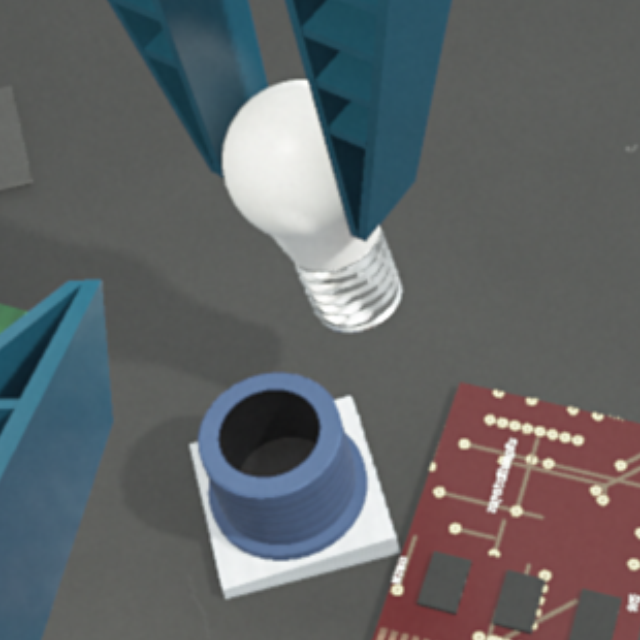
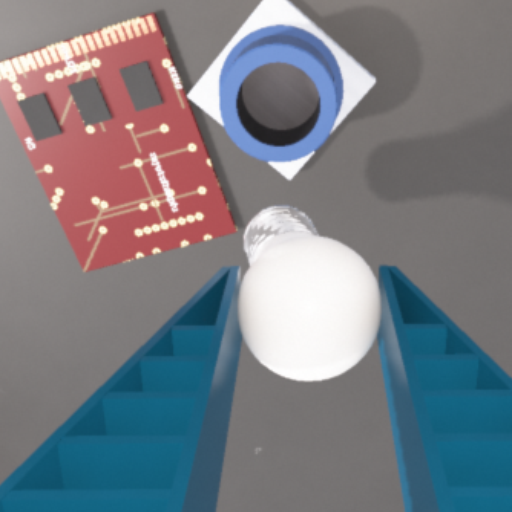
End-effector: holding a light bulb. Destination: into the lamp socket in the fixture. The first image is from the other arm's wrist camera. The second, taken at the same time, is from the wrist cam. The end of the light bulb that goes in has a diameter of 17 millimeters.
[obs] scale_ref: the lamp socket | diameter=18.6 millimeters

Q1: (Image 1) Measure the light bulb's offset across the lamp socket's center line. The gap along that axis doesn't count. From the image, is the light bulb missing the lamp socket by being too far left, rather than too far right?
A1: No

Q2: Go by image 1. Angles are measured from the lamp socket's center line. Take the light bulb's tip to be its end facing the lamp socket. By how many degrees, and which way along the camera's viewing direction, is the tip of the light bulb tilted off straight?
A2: 10° toward the camera

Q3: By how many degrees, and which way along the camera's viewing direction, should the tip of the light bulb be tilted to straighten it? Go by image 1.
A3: 10° away from the camera

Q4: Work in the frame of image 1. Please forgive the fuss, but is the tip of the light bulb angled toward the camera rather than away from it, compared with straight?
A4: Yes

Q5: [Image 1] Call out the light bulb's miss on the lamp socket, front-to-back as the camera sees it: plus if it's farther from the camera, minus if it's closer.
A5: +19 mm

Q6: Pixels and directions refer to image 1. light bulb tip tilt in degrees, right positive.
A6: 6

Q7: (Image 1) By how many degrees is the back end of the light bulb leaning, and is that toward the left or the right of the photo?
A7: 6°, toward the left.

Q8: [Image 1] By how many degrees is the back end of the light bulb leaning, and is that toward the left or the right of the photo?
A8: 6°, toward the left.
